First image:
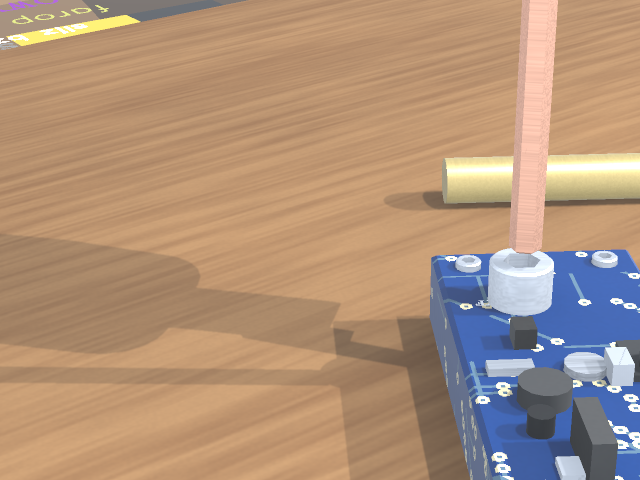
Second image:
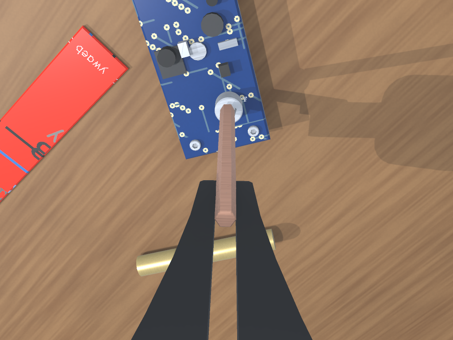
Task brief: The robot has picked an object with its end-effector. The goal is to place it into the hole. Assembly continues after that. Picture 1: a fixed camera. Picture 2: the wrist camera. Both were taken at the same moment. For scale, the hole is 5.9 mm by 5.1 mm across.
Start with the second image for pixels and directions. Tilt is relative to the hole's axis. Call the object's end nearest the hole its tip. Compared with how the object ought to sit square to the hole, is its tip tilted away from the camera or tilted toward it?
Toward it

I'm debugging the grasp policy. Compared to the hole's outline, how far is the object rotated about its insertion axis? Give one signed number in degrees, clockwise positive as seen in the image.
16°

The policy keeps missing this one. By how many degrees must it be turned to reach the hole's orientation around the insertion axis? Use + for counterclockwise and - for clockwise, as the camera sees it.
16°

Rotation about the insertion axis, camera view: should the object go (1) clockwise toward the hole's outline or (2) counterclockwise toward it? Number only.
2

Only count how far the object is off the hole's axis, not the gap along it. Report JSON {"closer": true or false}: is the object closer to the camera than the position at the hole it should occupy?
{"closer": true}

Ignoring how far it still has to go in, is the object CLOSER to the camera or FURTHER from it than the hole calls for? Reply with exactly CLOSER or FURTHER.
CLOSER

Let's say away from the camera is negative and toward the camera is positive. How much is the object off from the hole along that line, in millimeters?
+1.5 mm
